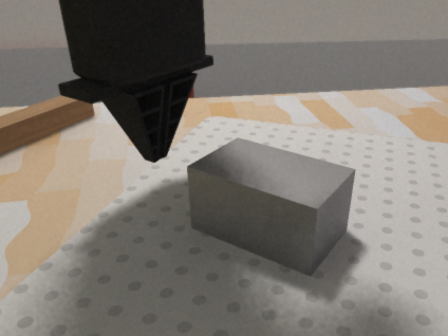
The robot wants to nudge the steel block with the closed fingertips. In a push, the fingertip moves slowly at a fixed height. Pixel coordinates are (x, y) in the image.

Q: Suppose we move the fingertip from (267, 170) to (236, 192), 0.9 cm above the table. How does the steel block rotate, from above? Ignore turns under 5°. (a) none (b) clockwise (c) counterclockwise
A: c
